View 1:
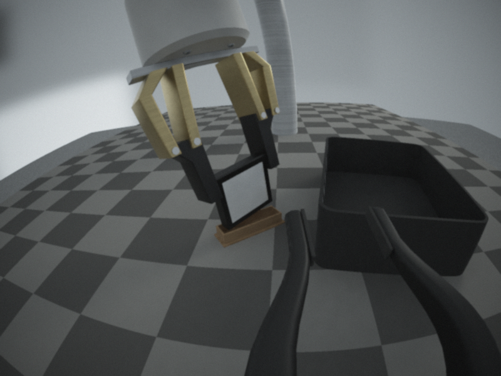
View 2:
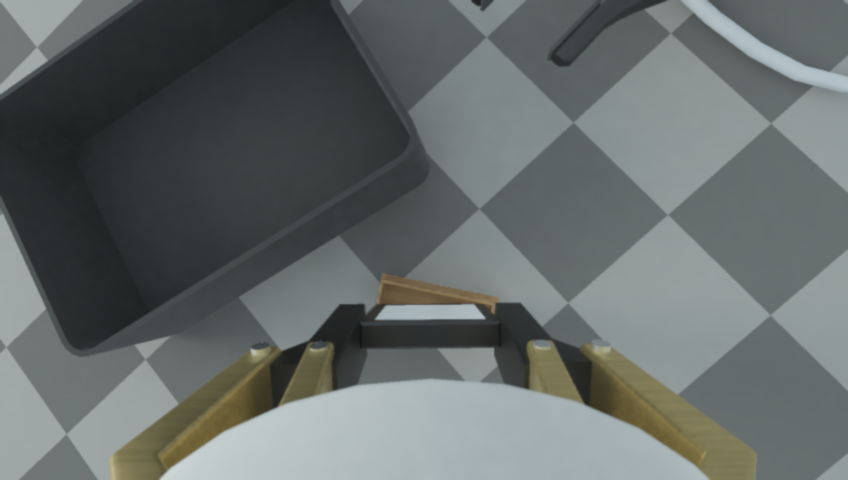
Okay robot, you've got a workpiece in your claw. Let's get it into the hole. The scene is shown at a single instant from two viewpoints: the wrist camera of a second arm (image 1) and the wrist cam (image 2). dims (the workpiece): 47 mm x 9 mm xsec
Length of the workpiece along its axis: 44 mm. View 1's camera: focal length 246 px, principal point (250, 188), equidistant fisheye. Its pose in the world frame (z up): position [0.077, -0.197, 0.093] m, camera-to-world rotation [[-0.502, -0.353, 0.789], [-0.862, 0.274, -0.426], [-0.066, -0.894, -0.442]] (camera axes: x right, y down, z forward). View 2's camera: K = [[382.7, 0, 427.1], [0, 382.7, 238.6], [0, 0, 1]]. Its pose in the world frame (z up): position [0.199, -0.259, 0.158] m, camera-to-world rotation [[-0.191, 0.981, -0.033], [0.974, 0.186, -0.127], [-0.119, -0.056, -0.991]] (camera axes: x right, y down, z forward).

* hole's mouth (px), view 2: (433, 307)
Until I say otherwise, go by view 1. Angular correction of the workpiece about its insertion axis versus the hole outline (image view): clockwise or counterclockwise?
clockwise
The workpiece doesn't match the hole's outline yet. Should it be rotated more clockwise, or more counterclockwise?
It should be rotated more clockwise.
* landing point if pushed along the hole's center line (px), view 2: (430, 312)
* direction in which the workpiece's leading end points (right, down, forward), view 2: [0.00, 0.03, 1.00]
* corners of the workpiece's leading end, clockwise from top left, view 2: (379, 306), (480, 305), (481, 321), (379, 322)
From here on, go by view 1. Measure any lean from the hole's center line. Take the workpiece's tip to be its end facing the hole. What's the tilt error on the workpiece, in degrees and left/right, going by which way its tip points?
6° right
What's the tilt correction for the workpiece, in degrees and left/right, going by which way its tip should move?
6° left
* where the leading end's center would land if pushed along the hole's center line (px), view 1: (248, 217)
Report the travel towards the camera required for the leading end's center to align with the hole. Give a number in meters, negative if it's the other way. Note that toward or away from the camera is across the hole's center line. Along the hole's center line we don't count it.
0.0027
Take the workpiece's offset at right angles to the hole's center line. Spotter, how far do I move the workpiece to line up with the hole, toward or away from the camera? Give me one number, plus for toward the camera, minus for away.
+2.7 mm
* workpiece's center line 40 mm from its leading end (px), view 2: (430, 333)
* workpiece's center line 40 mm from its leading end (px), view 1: (239, 169)
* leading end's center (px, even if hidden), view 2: (430, 313)
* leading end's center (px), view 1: (248, 213)
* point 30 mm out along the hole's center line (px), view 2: (425, 317)
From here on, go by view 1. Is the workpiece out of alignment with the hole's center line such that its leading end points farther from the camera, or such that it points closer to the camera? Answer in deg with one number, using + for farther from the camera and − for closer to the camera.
3
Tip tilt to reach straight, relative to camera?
3° toward the camera.
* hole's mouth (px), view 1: (249, 219)
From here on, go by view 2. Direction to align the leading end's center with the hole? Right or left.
right
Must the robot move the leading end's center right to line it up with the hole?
yes
